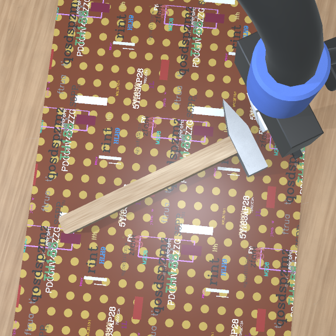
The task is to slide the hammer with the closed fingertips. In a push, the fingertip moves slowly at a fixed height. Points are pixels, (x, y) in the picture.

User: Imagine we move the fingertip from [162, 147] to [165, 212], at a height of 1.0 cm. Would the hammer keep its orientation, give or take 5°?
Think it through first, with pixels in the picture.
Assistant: In the picture, it goes mostly down.
The center of mass is at [231, 149].
The push's line passes left of the center of mass.
Pushing down, left of the center of mass, turns it counterclockwise.
Answer: No.
